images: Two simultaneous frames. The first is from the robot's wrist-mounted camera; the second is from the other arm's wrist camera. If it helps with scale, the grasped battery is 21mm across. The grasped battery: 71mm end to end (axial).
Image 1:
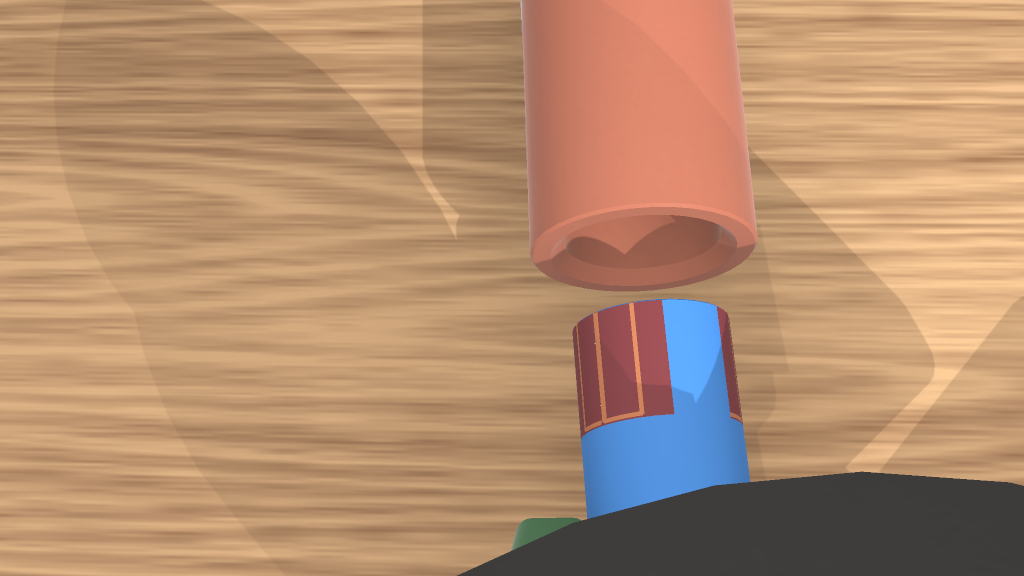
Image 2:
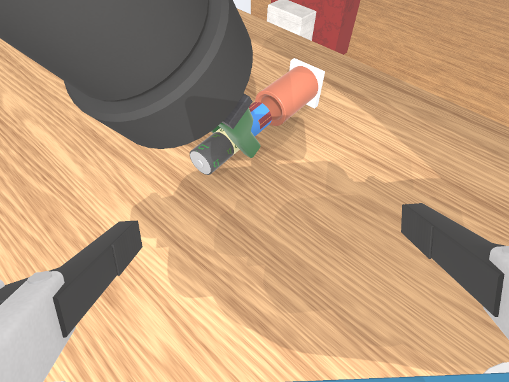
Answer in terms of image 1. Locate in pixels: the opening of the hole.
[643, 252]
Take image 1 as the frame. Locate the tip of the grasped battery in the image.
[650, 324]
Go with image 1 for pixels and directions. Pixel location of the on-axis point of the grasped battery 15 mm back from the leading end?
[661, 433]
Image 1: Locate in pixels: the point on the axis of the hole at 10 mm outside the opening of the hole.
[648, 320]
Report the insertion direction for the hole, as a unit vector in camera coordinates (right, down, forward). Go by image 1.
[-0.03, -0.94, 0.35]
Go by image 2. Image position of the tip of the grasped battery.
[261, 113]
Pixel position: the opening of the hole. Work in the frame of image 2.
[269, 109]
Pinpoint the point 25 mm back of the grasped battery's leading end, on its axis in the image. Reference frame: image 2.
[241, 129]
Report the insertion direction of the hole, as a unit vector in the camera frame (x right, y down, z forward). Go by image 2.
[0.64, -0.59, 0.50]
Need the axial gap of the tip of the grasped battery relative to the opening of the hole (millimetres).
11.2
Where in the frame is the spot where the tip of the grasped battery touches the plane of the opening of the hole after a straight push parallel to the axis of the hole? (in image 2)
[269, 107]
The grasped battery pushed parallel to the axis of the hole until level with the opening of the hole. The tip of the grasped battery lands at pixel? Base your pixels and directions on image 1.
[644, 247]
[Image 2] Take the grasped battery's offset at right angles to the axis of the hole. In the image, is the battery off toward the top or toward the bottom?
Top
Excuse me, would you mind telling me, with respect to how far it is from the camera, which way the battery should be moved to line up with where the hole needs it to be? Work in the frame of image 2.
Farther from the camera
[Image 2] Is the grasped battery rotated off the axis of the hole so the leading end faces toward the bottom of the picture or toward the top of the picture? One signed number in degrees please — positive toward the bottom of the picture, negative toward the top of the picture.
-1
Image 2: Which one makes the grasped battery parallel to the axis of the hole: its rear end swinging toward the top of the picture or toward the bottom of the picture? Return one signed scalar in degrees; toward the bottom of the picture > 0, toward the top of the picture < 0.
-1
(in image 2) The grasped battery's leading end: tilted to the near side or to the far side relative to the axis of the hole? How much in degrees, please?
1 degree to the far side
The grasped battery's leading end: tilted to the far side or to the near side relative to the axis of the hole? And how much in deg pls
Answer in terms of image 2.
1 degree to the far side
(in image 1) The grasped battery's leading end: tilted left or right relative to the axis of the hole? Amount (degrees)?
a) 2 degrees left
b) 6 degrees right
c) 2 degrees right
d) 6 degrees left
a
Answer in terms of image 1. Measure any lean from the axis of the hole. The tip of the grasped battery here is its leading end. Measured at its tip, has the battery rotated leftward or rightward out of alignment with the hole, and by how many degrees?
Leftward, 2°
